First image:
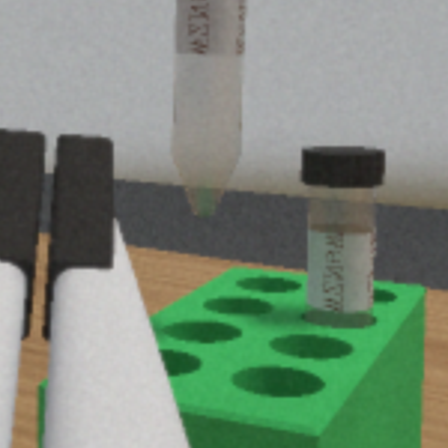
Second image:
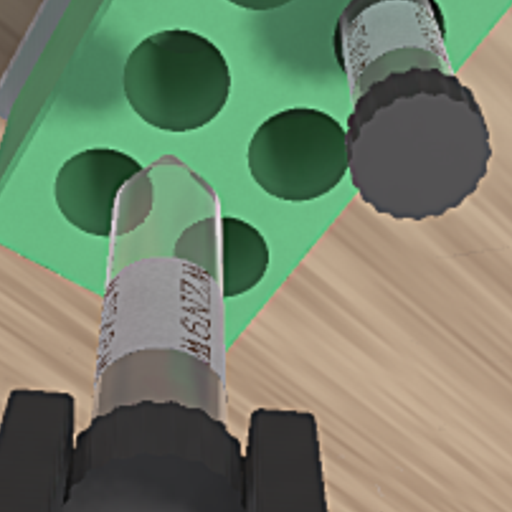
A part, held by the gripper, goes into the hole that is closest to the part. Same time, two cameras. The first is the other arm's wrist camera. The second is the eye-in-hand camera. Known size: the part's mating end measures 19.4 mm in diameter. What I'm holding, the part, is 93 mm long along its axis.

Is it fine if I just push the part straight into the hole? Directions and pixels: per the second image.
Yes. It's lined up and straight, so slide it straight in.

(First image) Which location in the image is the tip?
[203, 215]

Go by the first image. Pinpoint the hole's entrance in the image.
[202, 331]

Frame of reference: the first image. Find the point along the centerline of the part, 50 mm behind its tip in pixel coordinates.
[209, 39]

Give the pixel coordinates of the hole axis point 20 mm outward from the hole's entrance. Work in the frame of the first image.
[203, 264]

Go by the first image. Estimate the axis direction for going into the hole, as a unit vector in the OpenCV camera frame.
[0.01, 0.99, 0.11]

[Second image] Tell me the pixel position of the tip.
[169, 165]

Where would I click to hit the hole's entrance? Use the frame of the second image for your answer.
[176, 82]

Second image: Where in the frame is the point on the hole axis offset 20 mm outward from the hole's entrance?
[172, 125]

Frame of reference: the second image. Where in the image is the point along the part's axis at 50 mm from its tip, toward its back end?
[162, 322]

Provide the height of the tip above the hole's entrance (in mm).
34.4 mm

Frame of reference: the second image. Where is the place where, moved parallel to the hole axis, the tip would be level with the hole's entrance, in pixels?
[176, 86]

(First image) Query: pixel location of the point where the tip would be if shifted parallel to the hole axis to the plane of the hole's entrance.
[202, 332]
